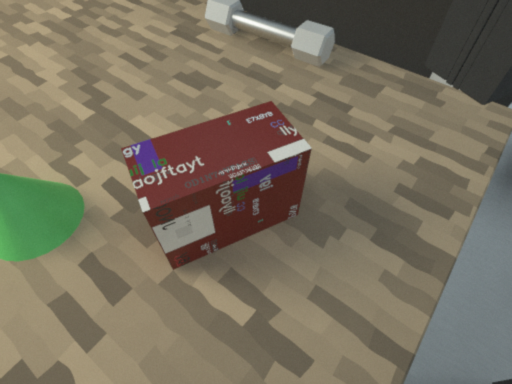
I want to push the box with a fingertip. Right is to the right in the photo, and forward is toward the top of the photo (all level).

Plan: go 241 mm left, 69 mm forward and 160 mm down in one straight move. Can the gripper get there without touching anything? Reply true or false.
false
